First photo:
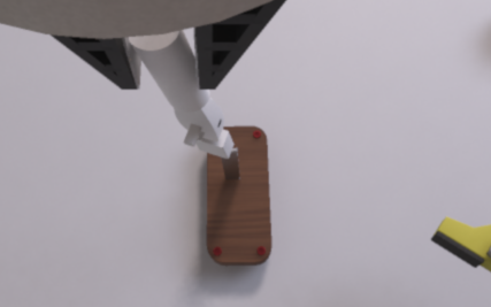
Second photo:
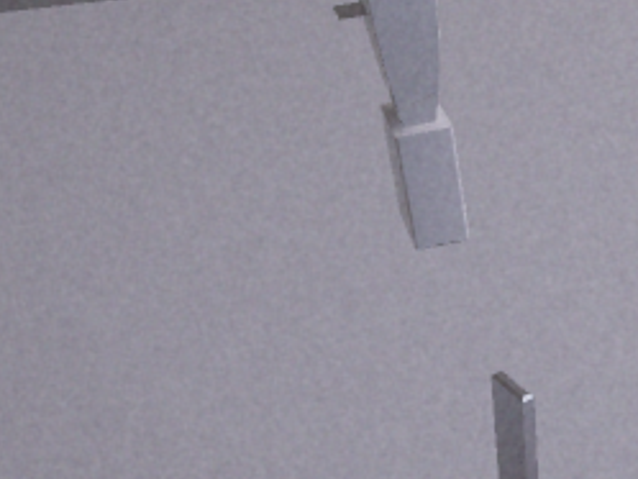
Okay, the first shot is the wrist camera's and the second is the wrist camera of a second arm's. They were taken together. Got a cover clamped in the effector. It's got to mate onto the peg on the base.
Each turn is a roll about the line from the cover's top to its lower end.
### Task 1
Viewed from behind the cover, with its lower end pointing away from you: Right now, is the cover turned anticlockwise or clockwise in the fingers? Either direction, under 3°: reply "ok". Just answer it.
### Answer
clockwise
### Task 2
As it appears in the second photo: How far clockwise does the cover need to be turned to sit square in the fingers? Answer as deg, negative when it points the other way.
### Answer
-21
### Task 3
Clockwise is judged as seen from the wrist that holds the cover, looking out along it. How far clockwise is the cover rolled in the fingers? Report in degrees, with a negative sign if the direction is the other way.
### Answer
21
